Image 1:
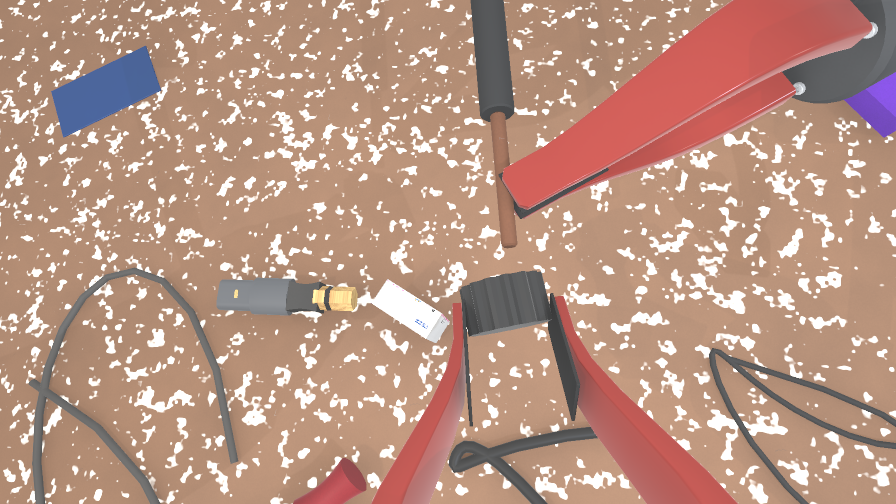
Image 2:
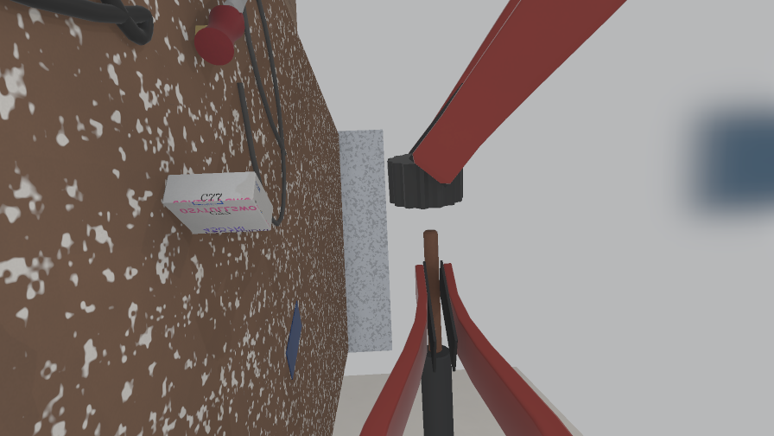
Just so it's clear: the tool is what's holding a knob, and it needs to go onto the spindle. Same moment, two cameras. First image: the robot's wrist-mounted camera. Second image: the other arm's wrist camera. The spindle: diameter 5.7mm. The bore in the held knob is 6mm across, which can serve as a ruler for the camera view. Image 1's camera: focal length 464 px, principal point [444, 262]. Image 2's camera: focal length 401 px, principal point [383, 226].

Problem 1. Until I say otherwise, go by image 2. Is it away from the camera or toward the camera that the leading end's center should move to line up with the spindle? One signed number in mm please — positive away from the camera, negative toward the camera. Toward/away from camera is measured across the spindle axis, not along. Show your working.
Image 2: leading end at [425, 199], spindle at [430, 230]
Image 1: leading end at [500, 281], spindle at [509, 246]
Let g be the gap along the axis, d the offset away from image 2's camera, and s the offset to the right in image 2
s ≈ -1.2 mm
In image 2 it looks 12.7 mm out along the axis: 0.98 g + 0.2 d = 12.7
In image 1 it looks -4.4 mm across the axis (right is positive): -0.98 d + 0.18 s = -4.4
Solving: g = 12.1 mm, d = 4.3 mm
Answer: -4.3

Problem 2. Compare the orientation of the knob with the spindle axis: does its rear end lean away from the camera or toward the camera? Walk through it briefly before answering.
If it were straight, the knob would be seen about 83° from end-on
It's seen about 75° from end-on
Its rear end leans 83 - 75 = 8° toward the camera, so its leading end points away from the camera
Answer: toward

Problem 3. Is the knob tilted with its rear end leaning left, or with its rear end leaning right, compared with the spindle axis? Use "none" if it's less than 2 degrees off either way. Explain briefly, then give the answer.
Leading end at [425, 199]
10 mm back along its center line: [425, 174]
If it were straight, that would be at [424, 174]
The difference has a component of 0.2 px right
At about 2.54 px/mm, that's 0.2 / 2.54 = 0.1 mm
Its rear end leans asin(0.1 / 10) = 1° that way, so its leading end points left
Answer: none
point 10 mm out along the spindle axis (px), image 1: [512, 274]
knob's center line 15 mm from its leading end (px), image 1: [509, 323]
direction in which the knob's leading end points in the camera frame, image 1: [-0.19, -0.96, 0.21]
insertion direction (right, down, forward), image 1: [-0.06, -0.98, 0.21]
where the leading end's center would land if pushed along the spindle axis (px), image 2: [427, 228]
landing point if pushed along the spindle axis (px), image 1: [497, 248]
